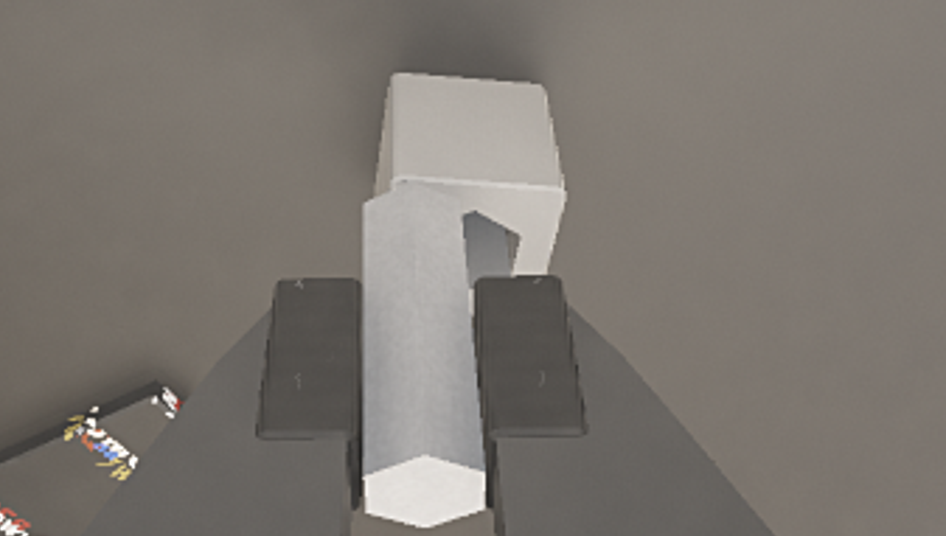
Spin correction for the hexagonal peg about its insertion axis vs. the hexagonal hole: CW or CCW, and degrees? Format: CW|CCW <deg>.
CW 7.7
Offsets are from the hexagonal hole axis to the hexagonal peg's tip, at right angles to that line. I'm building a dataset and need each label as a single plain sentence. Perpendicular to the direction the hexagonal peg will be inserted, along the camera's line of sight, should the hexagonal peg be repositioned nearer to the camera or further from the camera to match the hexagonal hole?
It should be repositioned further from the camera.
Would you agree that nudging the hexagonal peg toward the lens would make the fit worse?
Yes
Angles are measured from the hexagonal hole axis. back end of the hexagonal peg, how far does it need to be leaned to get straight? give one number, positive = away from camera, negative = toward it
-4.1°
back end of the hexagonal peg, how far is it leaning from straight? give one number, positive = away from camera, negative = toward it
+4.1°
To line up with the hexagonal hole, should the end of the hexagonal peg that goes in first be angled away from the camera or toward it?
away
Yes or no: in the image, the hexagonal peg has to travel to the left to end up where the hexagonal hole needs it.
No
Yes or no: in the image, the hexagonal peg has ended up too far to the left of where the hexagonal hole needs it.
Yes
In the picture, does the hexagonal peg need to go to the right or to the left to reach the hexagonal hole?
It needs to go to the right.
